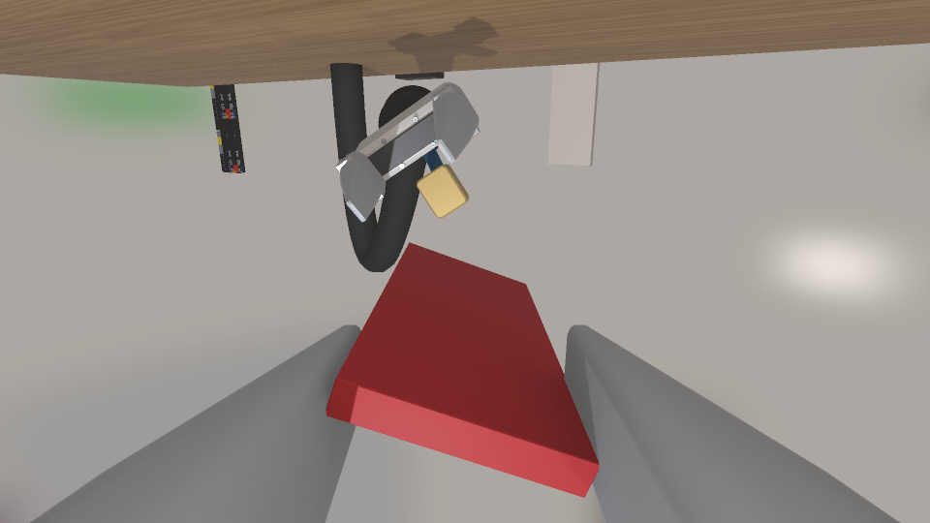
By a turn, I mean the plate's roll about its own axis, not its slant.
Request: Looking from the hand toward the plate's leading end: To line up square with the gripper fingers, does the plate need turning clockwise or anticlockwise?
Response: Anticlockwise
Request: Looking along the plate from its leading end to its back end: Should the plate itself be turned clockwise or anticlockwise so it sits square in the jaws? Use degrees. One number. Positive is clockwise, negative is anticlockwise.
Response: 20
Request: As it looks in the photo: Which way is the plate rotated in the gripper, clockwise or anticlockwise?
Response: Clockwise
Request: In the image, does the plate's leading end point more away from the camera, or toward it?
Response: Away
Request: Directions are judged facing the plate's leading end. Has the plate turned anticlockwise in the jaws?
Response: Yes
